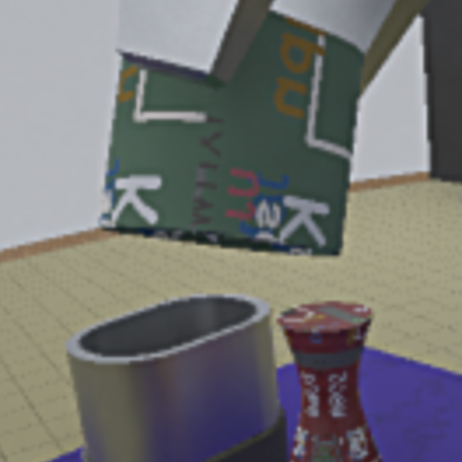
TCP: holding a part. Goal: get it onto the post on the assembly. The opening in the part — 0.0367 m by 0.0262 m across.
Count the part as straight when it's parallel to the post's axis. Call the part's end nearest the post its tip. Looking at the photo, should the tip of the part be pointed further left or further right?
It should be pointed further right.
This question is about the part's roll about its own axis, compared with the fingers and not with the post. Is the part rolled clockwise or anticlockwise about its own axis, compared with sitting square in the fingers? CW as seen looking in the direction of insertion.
clockwise
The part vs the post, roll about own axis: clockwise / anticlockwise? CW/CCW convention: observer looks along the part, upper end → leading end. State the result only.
clockwise
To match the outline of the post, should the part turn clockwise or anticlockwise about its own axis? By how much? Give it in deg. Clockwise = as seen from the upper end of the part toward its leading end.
3 deg anticlockwise
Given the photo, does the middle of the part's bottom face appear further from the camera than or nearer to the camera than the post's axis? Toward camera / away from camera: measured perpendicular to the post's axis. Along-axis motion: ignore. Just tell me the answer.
nearer
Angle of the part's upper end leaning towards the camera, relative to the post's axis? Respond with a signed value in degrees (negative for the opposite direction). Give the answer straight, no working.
-15
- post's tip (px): [169, 323]
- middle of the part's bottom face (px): [223, 242]
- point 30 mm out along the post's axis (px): [145, 140]
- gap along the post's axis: 13 mm
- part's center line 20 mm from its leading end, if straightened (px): [209, 113]
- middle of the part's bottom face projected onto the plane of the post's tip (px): [231, 322]
